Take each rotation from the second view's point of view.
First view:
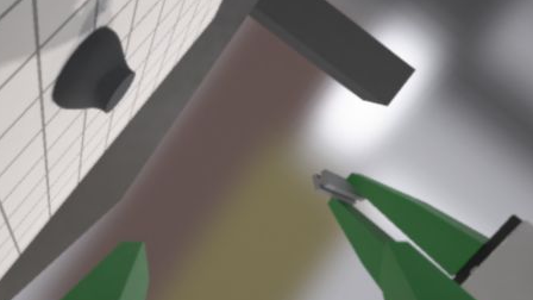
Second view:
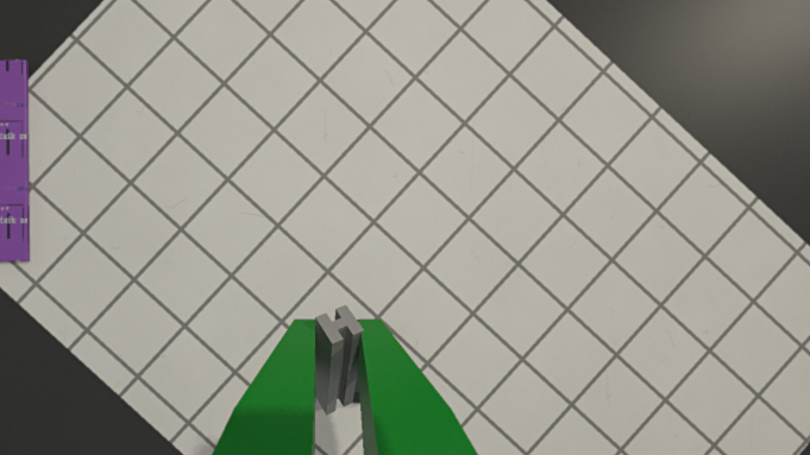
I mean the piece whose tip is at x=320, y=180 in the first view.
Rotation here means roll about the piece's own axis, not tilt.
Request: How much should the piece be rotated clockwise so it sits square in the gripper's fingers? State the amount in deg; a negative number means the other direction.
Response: +27.8
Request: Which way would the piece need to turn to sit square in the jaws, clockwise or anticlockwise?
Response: clockwise
